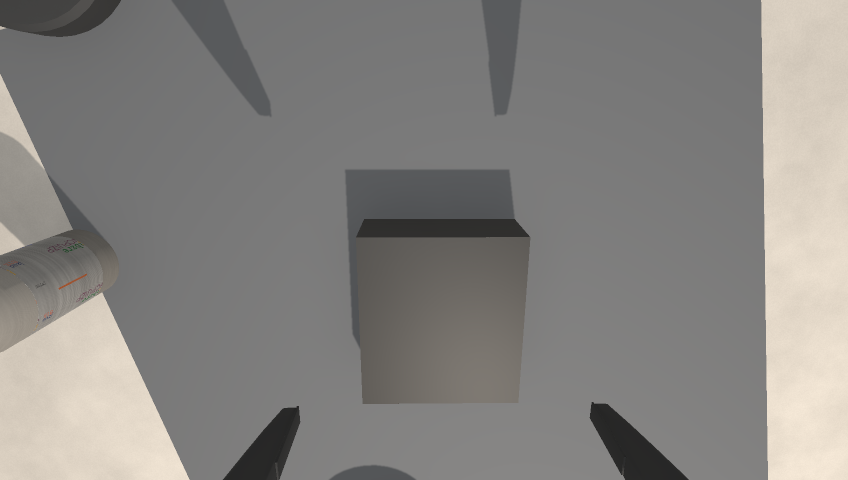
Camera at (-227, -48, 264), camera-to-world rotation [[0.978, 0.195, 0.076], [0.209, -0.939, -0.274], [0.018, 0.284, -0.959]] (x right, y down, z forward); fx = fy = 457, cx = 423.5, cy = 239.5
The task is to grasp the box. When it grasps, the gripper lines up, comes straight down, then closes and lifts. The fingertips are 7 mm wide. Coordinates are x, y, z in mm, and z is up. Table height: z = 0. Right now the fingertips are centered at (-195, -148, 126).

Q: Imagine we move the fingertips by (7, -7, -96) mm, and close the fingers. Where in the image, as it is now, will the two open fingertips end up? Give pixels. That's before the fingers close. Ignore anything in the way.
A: (352, 315) and (535, 313)

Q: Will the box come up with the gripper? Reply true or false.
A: true

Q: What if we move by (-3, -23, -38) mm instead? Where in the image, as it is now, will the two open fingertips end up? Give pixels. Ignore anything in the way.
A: (307, 400) and (537, 397)

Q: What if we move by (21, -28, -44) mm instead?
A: (359, 411) and (580, 408)
